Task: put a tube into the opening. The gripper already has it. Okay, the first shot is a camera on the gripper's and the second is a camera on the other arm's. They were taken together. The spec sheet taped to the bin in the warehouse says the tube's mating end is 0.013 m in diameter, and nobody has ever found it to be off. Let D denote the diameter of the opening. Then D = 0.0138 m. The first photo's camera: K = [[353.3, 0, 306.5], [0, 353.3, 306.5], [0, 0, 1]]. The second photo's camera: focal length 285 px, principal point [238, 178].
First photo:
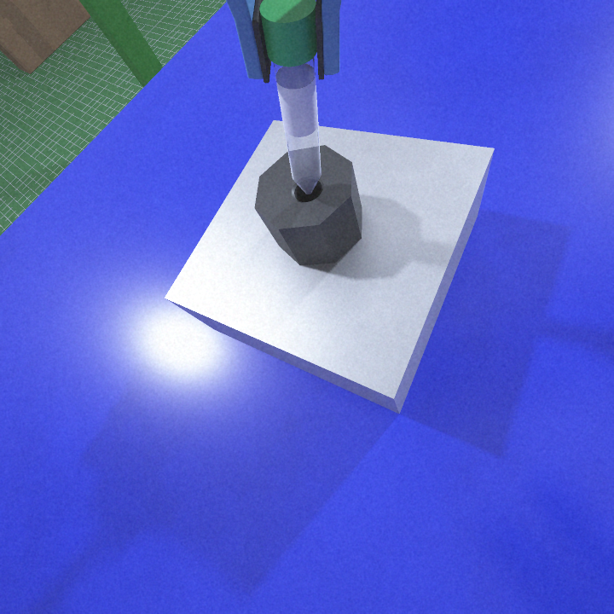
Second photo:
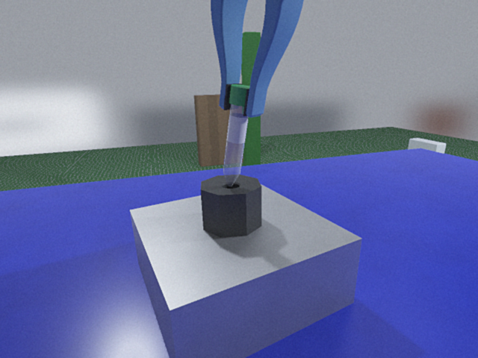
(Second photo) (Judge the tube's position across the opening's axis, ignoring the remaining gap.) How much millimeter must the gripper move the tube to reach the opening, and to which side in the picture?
0.9 mm to the right
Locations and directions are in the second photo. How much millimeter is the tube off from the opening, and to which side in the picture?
0.9 mm to the left
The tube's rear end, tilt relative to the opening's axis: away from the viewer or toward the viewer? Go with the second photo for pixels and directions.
Toward
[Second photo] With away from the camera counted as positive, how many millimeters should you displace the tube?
2.2 mm
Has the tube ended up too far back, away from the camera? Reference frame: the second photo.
No
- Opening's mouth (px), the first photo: [307, 188]
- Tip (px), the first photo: [308, 191]
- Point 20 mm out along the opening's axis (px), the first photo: [294, 157]
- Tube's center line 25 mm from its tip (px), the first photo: [303, 149]
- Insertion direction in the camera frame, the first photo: [0.27, 0.38, 0.88]
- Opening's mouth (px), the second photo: [230, 185]
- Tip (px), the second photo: [229, 185]
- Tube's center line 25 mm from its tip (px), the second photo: [233, 155]
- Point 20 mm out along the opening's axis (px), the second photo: [230, 160]
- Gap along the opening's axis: 0.5 mm
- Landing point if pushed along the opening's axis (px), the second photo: [229, 186]
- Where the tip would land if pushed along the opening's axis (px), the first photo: [308, 192]
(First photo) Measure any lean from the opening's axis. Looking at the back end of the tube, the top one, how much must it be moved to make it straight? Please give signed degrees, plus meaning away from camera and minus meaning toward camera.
+4.0°
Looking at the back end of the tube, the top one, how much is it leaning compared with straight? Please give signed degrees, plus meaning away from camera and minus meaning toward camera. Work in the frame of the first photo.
-4.0°
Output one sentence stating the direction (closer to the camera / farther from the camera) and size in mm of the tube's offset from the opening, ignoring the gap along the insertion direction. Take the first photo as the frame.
The tube is 2.4 mm closer to the camera.
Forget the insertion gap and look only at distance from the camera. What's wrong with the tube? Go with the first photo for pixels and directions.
Too close to the camera.
